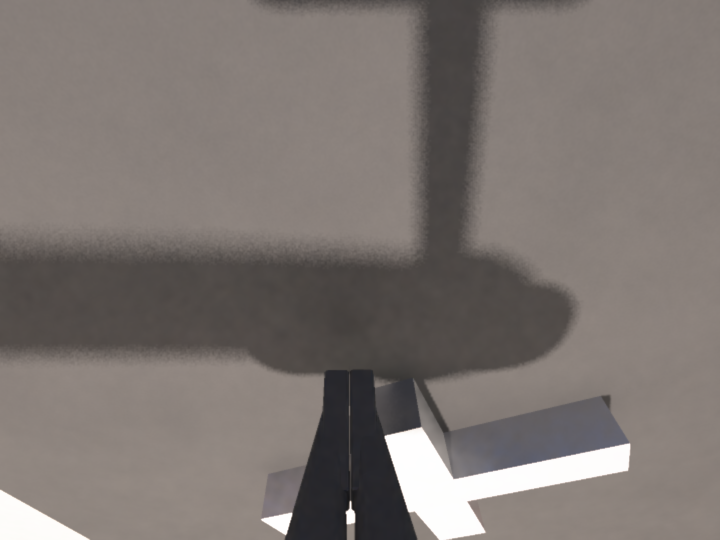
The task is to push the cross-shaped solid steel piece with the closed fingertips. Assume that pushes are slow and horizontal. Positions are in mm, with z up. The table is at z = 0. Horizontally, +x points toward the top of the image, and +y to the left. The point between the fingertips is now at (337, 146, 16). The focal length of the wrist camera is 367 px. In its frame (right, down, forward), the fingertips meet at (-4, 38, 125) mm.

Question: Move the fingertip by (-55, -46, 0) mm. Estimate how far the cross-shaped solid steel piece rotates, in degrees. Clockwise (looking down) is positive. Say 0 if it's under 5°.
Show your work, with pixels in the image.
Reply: The push goes from (349, 382) to (457, 455).
In the image, it goes mostly right.
The center of mass is at (428, 472). Projected to the push's height, it's at (430, 483).
The push's line passes above the center of mass.
Pushing right, above the center of mass, turns it clockwise.
Answer: 23

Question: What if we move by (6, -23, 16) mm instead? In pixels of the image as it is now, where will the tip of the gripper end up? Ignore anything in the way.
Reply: (425, 414)
